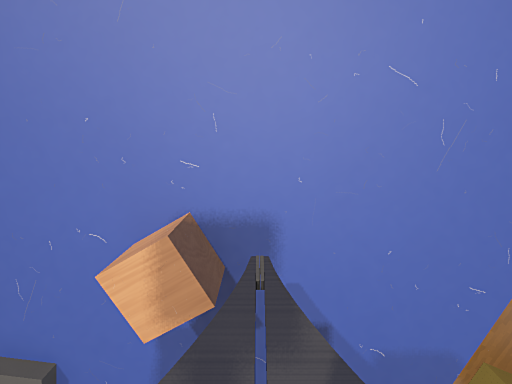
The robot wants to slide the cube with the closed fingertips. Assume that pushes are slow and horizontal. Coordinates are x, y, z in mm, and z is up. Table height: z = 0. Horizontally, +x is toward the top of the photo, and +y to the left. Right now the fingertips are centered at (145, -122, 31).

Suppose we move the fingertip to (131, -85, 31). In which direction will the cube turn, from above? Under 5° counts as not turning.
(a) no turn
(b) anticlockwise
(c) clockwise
c

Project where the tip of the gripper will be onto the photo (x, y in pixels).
(181, 287)

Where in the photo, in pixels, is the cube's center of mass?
(169, 271)
